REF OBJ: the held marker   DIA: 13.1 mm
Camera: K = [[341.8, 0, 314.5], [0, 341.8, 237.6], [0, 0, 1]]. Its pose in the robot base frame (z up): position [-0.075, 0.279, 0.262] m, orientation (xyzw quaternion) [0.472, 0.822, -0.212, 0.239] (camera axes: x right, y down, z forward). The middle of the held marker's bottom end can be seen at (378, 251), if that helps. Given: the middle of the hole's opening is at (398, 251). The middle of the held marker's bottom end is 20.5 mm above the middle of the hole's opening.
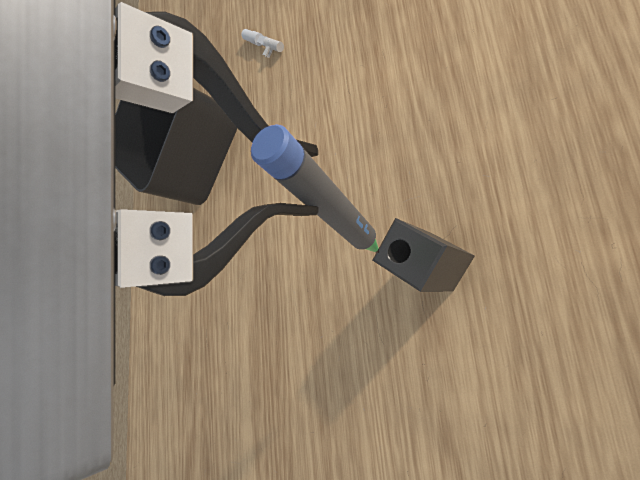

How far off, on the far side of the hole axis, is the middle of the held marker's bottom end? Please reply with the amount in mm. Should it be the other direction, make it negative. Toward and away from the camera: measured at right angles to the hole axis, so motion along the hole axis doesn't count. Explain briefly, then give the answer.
Leading end at (378, 251), hole at (398, 251)
Gap along the axis ≈ 20.5 mm
Pushed straight in, it lands at (393, 255)
Its miss has a component of 4.1 px to the far side
Scale that way ≈ 1.59 px/mm
Offset = 4.1 / 1.59 = 2.6 mm
Answer: 2.6

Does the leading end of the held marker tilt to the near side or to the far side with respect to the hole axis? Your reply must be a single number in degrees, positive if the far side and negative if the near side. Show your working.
Leading end at (378, 251)
50 mm back along its center line: (343, 217)
If it were straight, that would be at (326, 241)
The difference has a component of 9.7 px to the near side
At about 1.93 px/mm, that's 9.7 / 1.93 = 5.0 mm
Its rear end leans asin(5.0 / 50) = 6° that way, so its leading end points to the far side
Answer: 6

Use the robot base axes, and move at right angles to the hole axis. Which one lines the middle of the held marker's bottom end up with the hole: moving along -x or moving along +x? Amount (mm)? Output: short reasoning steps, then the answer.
Move toward the bottom of the picture ≈ -2.8 mm, along [0.95, 0.31, 0.00]
Move to the far side ≈ -2.6 mm, along [0.31, -0.95, 0.00]
x: -2.8 × 0.95 + -2.6 × 0.31 = -3.5 mm
Answer: -x, 3.5 mm

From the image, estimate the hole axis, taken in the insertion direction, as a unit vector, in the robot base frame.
[0.00, 0.00, -1.00]

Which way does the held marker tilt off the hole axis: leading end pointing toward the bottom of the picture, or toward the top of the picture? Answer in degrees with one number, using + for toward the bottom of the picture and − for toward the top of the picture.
13

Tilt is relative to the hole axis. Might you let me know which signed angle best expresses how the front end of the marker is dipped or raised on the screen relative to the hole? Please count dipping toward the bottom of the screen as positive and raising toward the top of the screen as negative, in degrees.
+13°

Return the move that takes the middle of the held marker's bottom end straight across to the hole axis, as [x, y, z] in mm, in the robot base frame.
[-3.5, 1.6, 0.0]

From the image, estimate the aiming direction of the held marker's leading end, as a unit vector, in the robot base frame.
[0.25, -0.03, -0.97]
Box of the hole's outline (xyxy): [387, 239, 409, 262]
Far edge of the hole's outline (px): (387, 248)
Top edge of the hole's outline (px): (401, 239)
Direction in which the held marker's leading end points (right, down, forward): [0.45, 0.32, 0.83]
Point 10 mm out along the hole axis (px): (391, 249)
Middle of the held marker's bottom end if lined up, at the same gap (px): (383, 247)
